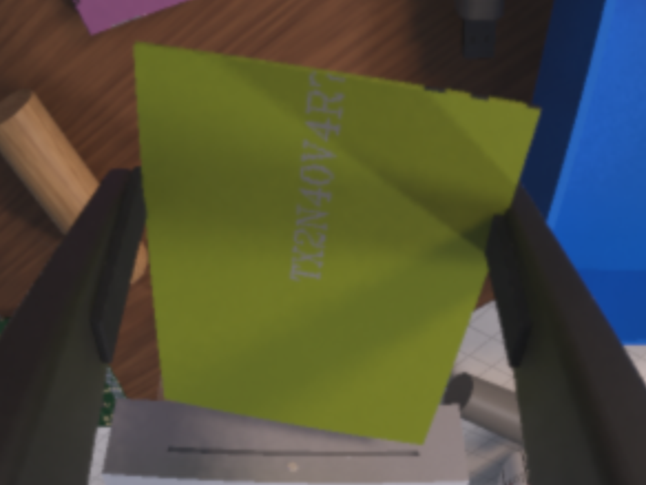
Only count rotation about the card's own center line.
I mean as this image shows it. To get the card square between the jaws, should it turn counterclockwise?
Yes

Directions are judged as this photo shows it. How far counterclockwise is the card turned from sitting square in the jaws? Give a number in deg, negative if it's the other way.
-9

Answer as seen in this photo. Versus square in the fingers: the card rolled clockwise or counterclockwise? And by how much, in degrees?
9 degrees clockwise

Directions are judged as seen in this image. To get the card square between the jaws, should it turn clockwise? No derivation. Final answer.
No
